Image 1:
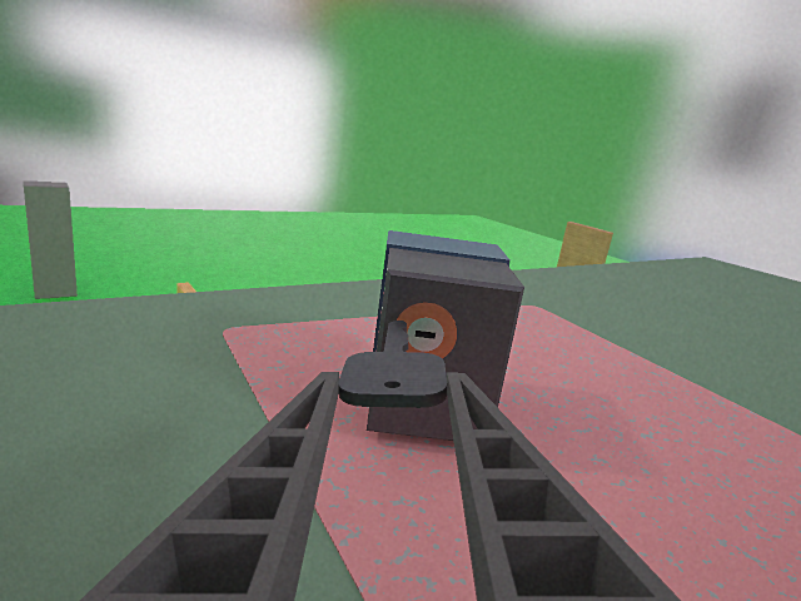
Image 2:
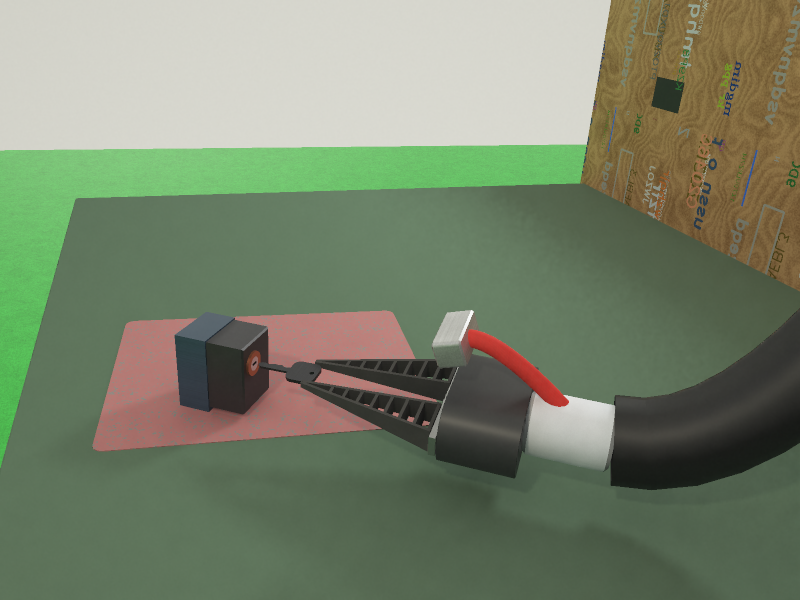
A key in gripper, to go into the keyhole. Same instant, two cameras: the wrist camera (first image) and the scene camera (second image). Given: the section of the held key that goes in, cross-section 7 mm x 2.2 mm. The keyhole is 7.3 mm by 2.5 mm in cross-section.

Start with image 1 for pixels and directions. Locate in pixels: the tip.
[399, 323]
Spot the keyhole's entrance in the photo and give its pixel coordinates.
[425, 334]
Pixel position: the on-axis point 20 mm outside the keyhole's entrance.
[428, 358]
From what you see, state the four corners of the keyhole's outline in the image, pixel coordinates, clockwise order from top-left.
[415, 330], [436, 332], [434, 339], [414, 336]
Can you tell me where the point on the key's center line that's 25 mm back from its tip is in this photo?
[396, 350]
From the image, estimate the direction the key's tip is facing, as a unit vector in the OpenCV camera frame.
[0.03, -0.27, 0.96]
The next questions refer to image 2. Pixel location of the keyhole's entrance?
[254, 363]
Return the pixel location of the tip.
[259, 364]
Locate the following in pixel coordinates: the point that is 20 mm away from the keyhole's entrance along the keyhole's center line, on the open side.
[275, 367]
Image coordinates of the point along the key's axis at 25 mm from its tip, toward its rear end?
[284, 369]
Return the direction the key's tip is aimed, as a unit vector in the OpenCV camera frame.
[-0.94, -0.15, 0.30]
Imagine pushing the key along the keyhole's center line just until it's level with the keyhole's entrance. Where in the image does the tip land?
[248, 361]
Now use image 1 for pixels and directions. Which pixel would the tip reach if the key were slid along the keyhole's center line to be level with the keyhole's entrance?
[400, 313]
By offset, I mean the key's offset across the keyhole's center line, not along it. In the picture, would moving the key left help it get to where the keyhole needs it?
No
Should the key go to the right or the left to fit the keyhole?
It should go to the right.
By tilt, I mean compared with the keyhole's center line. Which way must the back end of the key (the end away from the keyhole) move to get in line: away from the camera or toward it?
Away from the camera
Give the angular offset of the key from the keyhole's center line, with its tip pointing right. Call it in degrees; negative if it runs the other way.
1
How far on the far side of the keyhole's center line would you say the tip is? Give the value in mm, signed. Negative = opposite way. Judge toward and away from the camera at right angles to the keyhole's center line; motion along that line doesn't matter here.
-8.6
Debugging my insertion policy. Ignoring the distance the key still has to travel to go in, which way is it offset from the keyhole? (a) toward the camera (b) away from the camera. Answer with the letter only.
a
